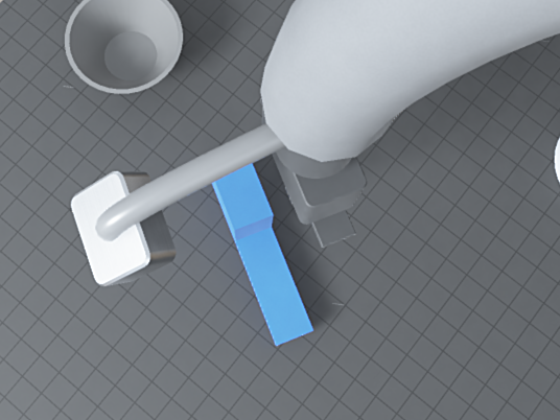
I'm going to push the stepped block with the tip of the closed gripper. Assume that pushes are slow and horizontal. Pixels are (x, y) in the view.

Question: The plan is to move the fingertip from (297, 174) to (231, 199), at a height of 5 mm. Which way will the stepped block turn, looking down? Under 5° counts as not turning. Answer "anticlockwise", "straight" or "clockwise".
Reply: anticlockwise

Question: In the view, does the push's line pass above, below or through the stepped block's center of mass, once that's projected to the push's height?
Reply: Above it

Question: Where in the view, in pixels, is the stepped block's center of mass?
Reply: (248, 220)

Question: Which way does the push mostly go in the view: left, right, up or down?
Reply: left
